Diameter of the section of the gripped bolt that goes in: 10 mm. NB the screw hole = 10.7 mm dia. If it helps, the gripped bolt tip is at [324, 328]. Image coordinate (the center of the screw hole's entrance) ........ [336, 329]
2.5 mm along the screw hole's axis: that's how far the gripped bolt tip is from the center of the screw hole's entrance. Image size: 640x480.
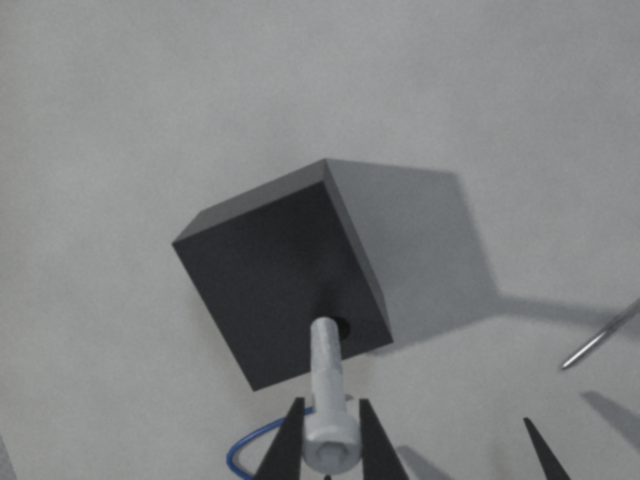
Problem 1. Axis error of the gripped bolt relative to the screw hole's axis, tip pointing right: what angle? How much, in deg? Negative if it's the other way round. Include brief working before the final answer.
Tip at [324, 328]
50 mm back along its center line: [330, 421]
If it were straight, that would be at [320, 420]
The difference has a component of 9.7 px right
At about 3.67 px/mm, that's 9.7 / 3.67 = 2.6 mm
Its tail end leans asin(2.6 / 50) = 3° that way, so its tip points left
=> -3

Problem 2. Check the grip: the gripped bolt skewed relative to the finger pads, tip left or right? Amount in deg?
Left, 3°

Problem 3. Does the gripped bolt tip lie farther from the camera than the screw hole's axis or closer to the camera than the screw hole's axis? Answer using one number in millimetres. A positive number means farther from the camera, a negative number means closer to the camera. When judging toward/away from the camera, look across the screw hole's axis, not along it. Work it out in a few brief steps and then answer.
Tip at [324, 328], screw hole at [336, 329]
Gap along the axis ≈ 2.5 mm
Pushed straight in, it lands at [324, 325]
Its miss has a component of 3.4 px closer to the camera
Scale that way ≈ 2.38 px/mm
Offset = 3.4 / 2.38 = 1.4 mm
=> -1.4
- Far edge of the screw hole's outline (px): [336, 341]
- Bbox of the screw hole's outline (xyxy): [322, 316, 350, 341]
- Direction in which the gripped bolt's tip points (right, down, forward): [-0.01, -0.33, 0.94]
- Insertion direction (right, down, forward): [0.04, -0.33, 0.94]
